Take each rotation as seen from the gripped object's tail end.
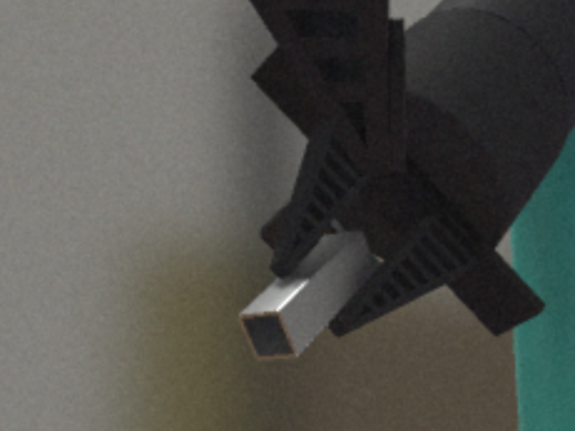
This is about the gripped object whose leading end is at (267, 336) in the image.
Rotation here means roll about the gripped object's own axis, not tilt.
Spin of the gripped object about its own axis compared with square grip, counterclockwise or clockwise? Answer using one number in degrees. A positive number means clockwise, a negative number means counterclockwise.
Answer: -25
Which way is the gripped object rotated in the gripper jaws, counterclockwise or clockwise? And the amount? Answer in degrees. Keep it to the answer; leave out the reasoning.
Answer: 25° counterclockwise
